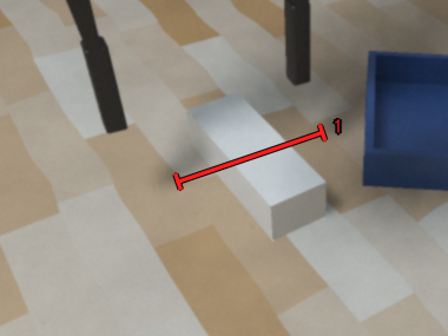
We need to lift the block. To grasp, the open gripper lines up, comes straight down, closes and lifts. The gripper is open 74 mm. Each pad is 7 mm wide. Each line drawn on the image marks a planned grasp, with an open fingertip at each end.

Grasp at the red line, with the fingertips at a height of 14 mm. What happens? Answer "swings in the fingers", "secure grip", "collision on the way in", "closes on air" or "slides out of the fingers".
secure grip
